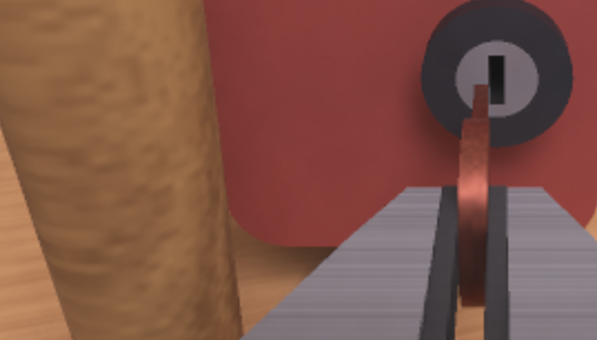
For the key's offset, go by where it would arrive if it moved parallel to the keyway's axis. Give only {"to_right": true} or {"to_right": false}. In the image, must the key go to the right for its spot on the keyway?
{"to_right": true}
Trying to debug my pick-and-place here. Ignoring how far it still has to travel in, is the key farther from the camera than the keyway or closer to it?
Farther
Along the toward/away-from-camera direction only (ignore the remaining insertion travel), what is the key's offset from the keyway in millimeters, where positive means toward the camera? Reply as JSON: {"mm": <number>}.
{"mm": -1.4}
